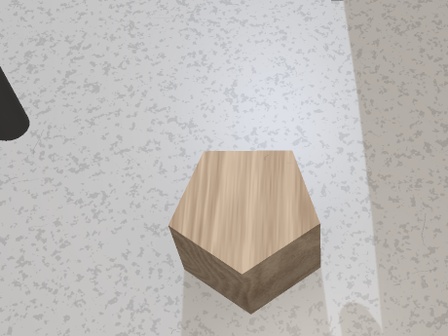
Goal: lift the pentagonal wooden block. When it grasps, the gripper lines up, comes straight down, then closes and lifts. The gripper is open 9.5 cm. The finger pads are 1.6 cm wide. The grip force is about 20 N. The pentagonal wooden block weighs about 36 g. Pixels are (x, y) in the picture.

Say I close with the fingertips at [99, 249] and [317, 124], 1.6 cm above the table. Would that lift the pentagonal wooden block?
No
